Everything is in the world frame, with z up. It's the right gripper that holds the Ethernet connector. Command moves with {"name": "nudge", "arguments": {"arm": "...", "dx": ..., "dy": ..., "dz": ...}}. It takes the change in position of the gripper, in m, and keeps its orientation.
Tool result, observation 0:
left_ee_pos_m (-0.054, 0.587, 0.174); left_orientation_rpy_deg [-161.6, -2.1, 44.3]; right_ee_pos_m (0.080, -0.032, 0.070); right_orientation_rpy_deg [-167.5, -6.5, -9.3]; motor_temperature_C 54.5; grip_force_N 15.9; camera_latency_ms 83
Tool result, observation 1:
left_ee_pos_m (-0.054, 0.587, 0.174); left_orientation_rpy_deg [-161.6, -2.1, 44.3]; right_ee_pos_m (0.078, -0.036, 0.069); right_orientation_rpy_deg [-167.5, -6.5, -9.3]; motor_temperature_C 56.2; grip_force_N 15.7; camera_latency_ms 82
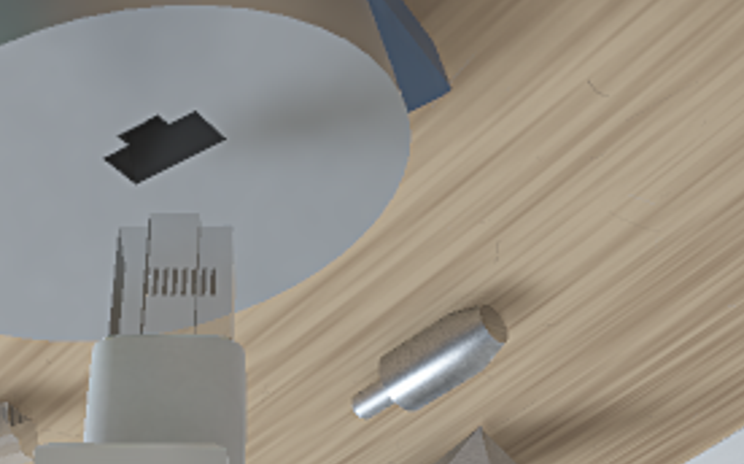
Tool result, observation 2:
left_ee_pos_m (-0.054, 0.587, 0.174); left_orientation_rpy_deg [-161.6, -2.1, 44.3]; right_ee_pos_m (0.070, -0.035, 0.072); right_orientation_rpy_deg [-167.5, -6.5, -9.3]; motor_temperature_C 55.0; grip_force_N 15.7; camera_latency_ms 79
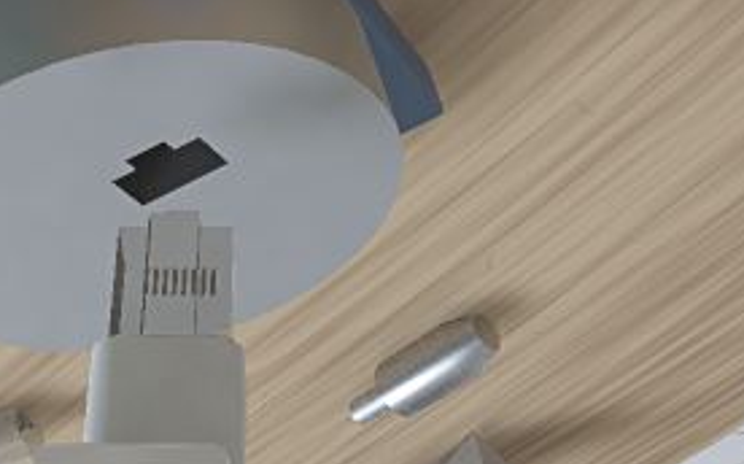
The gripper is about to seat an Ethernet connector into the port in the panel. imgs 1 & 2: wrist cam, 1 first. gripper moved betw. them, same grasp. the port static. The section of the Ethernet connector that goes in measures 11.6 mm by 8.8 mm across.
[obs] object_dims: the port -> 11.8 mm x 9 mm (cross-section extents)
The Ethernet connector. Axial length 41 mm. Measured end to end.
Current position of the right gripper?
(0.070, -0.035, 0.072)
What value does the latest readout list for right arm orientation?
[-167.5, -6.5, -9.3]
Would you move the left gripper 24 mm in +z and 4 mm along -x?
{"name": "nudge", "arguments": {"arm": "left", "dx": -0.004, "dy": 0.000, "dz": 0.024}}
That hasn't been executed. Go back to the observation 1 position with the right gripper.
{"name": "nudge", "arguments": {"arm": "right", "dx": 0.008, "dy": -0.001, "dz": -0.003}}
